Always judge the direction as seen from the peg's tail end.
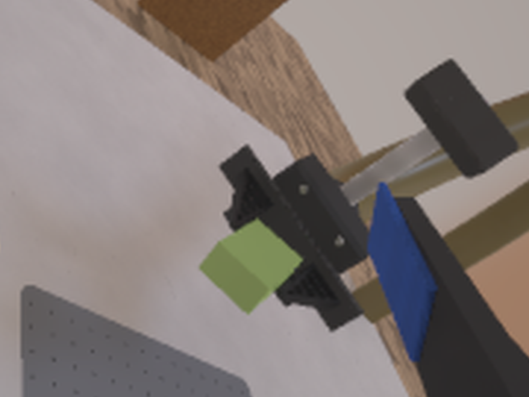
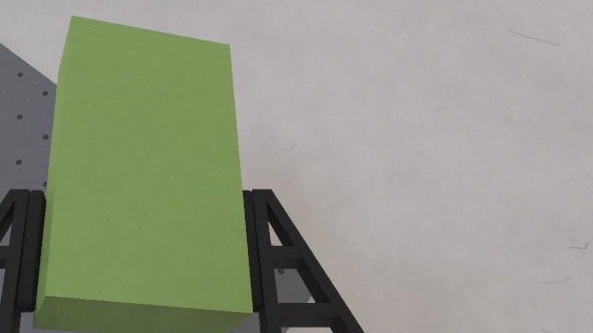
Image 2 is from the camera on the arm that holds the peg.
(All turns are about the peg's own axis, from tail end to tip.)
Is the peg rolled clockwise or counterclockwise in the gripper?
clockwise
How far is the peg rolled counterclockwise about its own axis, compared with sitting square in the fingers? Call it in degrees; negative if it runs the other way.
-15.4
